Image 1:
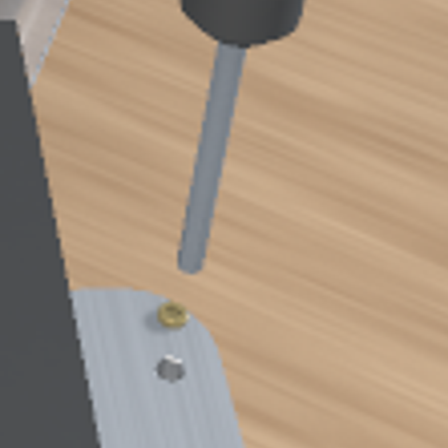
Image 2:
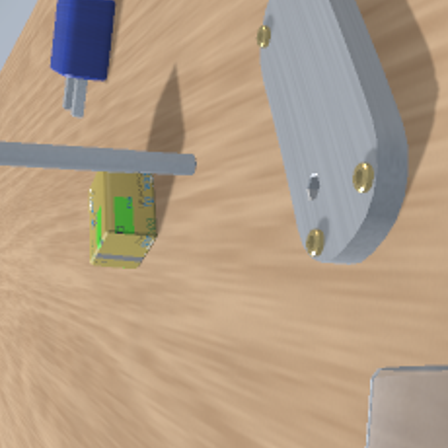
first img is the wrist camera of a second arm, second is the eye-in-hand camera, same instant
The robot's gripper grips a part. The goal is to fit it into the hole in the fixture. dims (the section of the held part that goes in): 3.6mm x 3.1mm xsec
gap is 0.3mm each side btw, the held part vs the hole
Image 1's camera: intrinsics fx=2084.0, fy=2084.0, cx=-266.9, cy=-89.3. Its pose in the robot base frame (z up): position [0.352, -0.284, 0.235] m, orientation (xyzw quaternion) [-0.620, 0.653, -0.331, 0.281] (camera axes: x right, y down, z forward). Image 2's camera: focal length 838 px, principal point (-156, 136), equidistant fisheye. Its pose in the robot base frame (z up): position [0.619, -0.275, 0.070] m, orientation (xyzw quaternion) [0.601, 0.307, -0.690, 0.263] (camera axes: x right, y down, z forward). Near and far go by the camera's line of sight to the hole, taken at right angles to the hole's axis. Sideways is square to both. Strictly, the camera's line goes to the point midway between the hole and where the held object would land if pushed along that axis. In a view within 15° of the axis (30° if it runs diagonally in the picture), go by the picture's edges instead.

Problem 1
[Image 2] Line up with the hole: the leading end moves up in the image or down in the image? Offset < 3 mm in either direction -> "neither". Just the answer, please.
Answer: neither

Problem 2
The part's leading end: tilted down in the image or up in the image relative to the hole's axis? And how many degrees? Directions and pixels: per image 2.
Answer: 3 deg up

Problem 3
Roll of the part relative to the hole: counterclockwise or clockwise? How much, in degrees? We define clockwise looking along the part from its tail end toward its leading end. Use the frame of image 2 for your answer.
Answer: Hard to tell from this view: probably between 6 deg clockwise and 31 deg counterclockwise. I'd look again from closer, or from another side.

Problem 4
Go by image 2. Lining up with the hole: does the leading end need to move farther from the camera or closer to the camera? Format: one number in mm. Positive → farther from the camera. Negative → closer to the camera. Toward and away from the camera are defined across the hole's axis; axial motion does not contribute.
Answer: 1

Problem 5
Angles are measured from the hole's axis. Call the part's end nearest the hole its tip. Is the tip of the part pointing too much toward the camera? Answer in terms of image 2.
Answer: No

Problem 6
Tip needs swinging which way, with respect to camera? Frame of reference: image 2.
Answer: Toward the camera.
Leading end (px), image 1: (189, 266)
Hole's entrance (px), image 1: (169, 369)
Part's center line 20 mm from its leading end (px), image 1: (211, 152)
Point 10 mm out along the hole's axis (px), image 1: (182, 322)
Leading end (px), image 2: (192, 165)
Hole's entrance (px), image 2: (313, 187)
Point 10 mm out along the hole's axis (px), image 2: (259, 181)
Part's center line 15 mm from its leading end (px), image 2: (102, 159)
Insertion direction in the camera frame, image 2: [0.99, 0.11, -0.09]
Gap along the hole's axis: 22 mm
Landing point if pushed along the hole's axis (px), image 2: (315, 178)
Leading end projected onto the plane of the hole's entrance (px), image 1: (160, 372)
